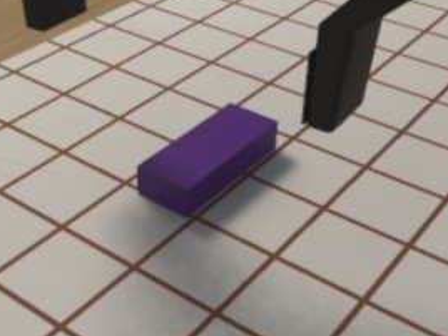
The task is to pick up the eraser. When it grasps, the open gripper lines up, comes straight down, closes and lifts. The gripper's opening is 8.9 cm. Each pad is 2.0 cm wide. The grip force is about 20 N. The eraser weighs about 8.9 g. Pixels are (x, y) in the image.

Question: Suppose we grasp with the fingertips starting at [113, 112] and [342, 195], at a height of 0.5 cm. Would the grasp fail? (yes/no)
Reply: no
